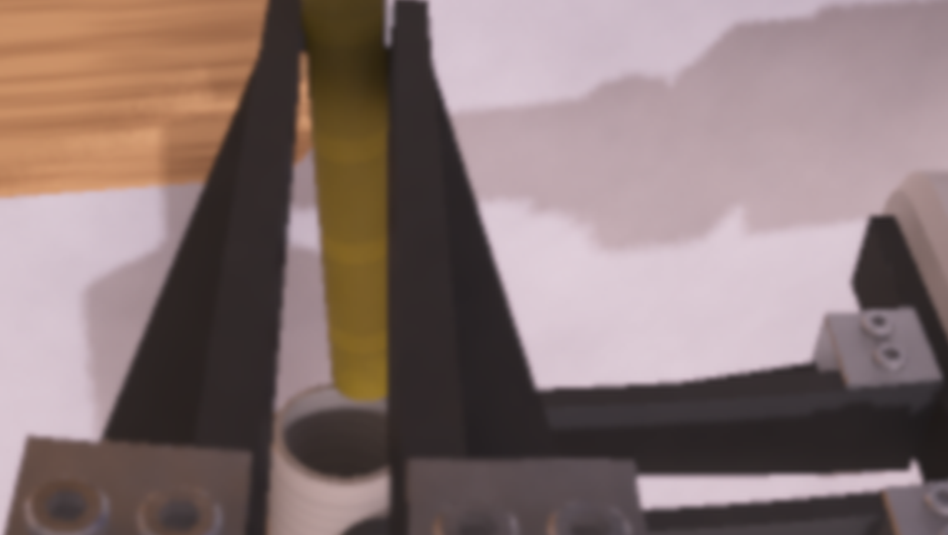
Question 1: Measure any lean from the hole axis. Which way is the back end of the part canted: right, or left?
It's canted left.
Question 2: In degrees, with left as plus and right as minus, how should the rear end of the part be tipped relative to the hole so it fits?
-4°
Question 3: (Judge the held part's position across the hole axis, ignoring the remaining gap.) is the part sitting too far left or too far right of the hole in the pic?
too far right
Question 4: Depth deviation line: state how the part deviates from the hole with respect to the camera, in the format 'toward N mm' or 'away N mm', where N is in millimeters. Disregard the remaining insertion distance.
away 6.7 mm
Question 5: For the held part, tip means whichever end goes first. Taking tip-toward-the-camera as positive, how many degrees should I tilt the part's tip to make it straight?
4 degrees
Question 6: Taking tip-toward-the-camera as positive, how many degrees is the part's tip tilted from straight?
-4 degrees
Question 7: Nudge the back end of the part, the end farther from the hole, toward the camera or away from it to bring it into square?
Away from it
